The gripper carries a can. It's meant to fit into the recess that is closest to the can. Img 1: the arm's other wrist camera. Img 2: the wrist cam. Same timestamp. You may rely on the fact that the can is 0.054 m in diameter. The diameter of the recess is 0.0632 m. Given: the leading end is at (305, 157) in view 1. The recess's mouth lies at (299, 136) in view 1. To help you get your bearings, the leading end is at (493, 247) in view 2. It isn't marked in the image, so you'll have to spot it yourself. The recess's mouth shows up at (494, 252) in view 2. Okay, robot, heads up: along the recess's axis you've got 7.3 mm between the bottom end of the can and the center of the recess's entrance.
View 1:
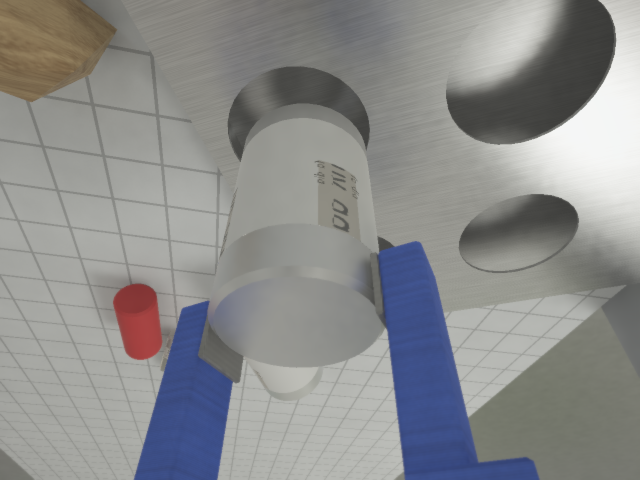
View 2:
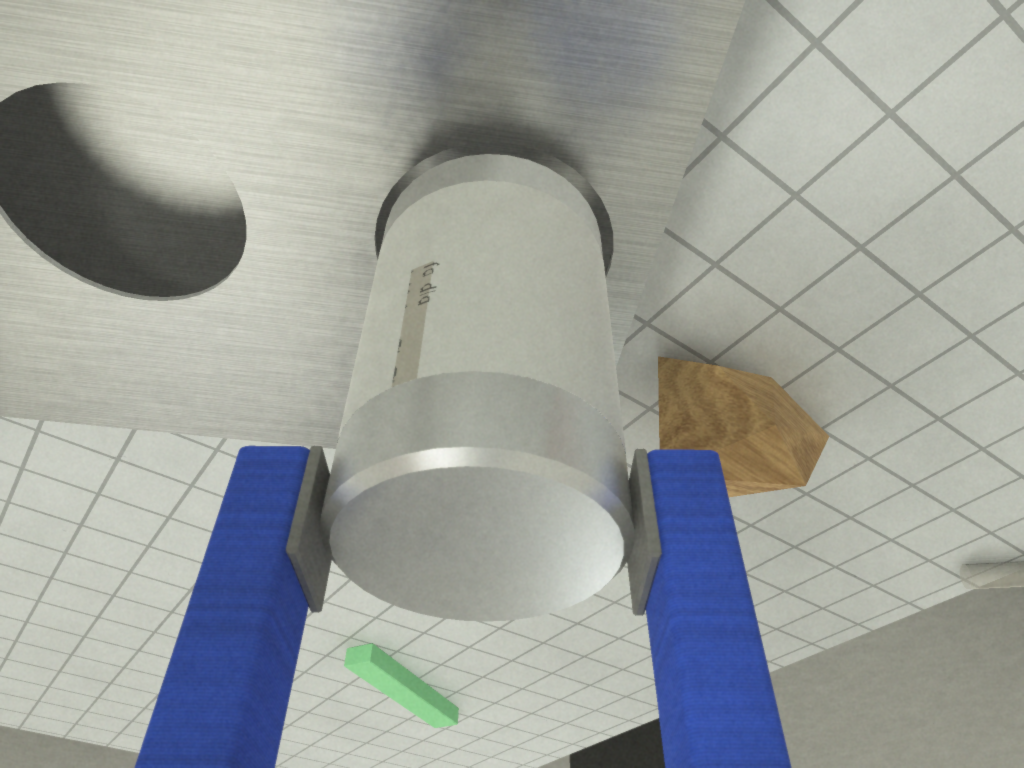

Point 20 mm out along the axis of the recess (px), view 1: (297, 162)
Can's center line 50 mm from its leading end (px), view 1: (301, 238)
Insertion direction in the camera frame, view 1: [0.00, -0.72, 0.69]
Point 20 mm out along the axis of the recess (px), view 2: (492, 301)
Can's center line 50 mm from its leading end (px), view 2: (485, 392)
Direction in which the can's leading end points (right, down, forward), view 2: [0.01, -0.73, 0.69]
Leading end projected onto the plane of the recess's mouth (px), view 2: (493, 230)
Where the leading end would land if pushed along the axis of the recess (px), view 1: (305, 148)
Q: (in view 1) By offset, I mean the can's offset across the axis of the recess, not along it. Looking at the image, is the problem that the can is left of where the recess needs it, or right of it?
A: It's right of it.
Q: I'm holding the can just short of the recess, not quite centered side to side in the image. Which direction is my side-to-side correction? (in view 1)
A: Leftward.
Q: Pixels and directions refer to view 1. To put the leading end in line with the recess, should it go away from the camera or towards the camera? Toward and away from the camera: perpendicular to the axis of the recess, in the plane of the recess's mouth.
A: Towards
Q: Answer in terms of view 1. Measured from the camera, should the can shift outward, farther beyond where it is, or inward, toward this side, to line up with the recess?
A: Inward
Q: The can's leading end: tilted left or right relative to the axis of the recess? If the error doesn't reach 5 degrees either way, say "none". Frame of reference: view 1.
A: none
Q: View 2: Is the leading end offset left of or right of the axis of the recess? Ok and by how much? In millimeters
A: 0 mm
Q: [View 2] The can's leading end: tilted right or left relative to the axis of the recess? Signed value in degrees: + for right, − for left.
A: 0
